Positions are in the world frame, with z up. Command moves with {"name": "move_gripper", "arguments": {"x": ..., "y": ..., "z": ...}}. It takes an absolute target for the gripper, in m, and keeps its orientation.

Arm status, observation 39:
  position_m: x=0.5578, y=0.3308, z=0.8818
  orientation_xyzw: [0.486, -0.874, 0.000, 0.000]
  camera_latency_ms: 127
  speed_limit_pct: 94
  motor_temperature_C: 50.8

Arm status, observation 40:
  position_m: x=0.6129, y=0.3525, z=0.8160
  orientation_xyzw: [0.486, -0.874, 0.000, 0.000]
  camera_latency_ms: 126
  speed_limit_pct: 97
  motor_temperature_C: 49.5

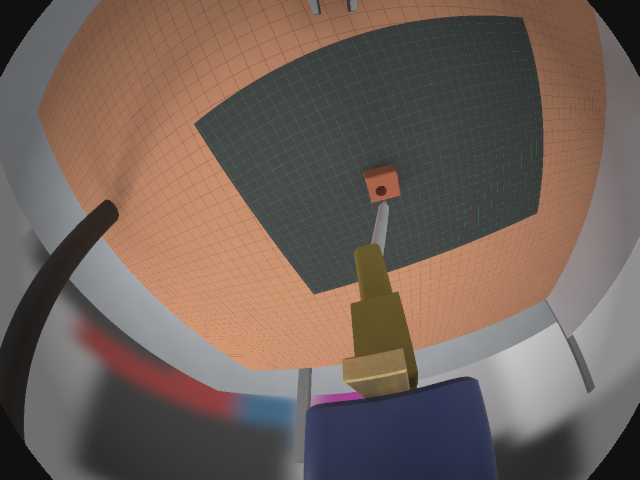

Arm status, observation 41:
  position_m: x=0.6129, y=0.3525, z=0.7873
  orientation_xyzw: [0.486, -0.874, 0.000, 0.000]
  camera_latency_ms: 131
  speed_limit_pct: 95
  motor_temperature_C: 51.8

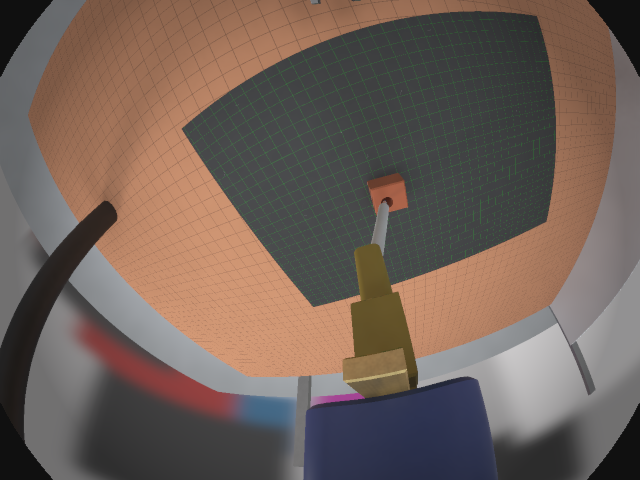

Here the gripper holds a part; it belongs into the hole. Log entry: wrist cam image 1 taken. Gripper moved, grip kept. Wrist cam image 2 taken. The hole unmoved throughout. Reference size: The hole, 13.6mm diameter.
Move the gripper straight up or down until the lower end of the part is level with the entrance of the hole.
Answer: {"name": "move_gripper", "arguments": {"x": 0.6129, "y": 0.3525, "z": 0.7858}}

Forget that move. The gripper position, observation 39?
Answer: x=0.5578, y=0.3308, z=0.8818
